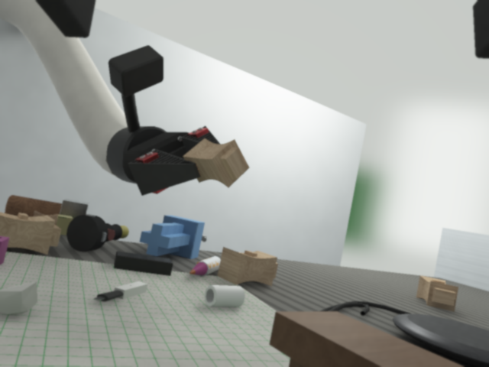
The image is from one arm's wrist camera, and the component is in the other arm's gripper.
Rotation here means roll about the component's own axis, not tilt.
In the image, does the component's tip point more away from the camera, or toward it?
Toward
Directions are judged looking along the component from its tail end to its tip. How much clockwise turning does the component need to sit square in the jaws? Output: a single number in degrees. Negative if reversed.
-11
